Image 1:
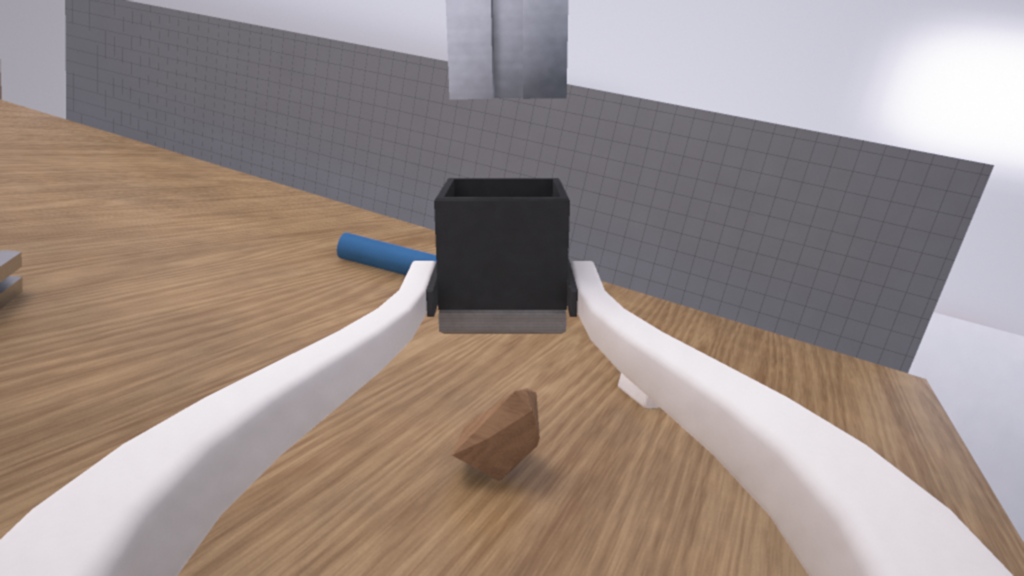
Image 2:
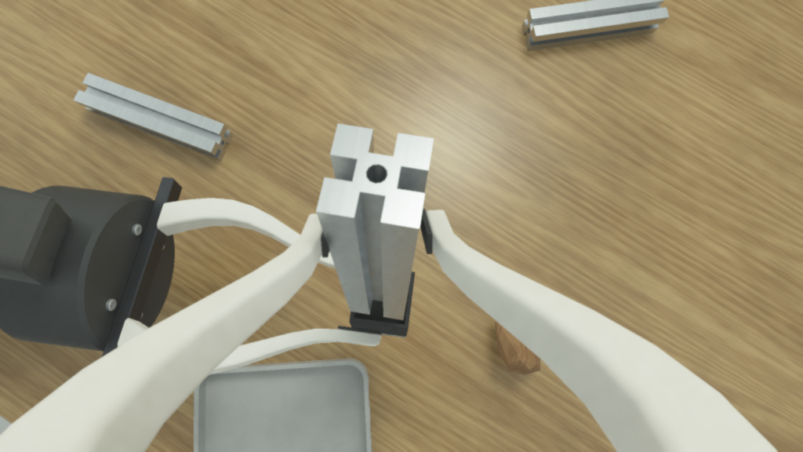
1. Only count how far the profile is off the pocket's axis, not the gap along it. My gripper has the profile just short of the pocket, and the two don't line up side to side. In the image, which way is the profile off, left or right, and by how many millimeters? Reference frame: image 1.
Right, 1.4 mm
